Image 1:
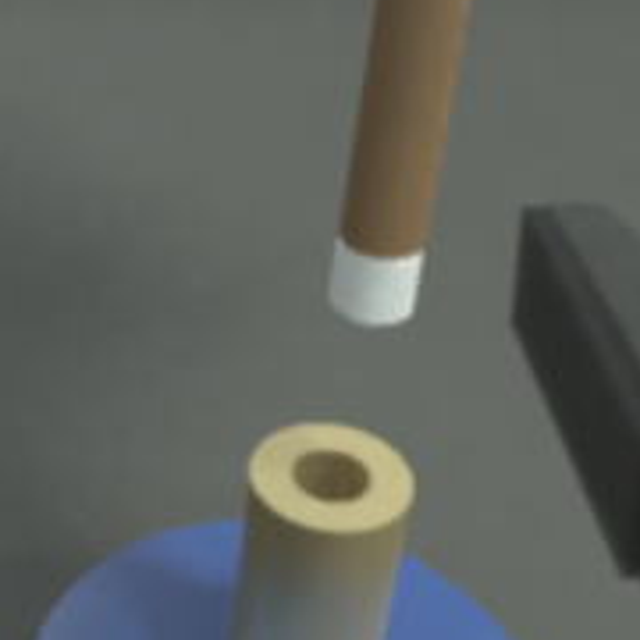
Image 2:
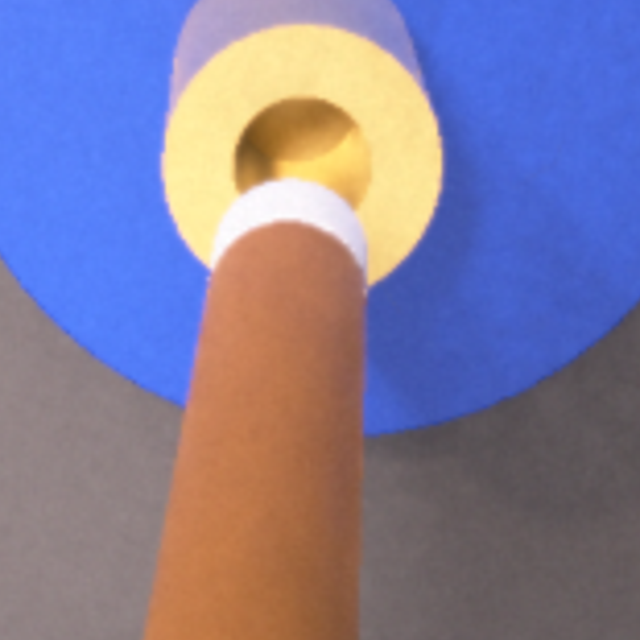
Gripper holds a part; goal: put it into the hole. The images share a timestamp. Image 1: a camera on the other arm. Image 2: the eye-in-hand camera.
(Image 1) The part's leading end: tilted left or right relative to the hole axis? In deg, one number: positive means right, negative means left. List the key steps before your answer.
Leading end at (369, 307)
30 mm back along its center line: (402, 115)
If it were straight, that would be at (401, 122)
The difference has a component of 0.2 px right
At about 7.66 px/mm, that's 0.2 / 7.66 = 0.0 mm
Its back end leans asin(0.0 / 30) = 0° that way
Answer: 0

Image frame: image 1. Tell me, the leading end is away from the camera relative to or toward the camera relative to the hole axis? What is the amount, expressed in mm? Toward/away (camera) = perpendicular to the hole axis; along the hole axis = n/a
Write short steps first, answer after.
Image 1: leading end at (369, 307), hole at (331, 476)
Image 2: leading end at (291, 251), hole at (302, 166)
Let g be the gap along the axis, d the offset away from image 1's camera, and s the offset to the right in image 1
s ≈ 1.3 mm
In image 1 it looks 24.1 mm out along the axis: 0.77 g + 0.64 d = 24.1
In image 2 it looks -1.4 mm across the axis (right is positive): -0.72 d - 0.7 s = -1.4
Solving: g = 30.7 mm, d = 0.7 mm
Answer: away, 0.7 mm

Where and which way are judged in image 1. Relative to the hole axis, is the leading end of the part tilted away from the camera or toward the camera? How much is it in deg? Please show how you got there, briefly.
If it were straight, the part would be seen about 55° from end-on
It's seen about 59° from end-on
Its back end leans 59 - 55 = 4° away from the camera, so its leading end points toward the camera
Answer: toward, 4°
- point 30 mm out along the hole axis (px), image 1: (358, 313)
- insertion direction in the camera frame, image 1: [-0.06, 0.82, 0.57]
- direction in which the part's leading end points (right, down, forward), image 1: [-0.08, 0.85, 0.52]
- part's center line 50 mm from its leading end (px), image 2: (266, 493)
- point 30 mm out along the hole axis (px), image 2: (310, 251)
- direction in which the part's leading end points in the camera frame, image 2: [0.05, -0.47, 0.88]
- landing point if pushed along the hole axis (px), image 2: (285, 163)
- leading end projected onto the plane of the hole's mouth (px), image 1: (340, 474)

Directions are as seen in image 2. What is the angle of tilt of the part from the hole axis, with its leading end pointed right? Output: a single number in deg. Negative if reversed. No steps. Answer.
+3

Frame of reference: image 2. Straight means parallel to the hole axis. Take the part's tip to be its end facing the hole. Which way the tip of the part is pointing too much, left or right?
It points too much to the right.
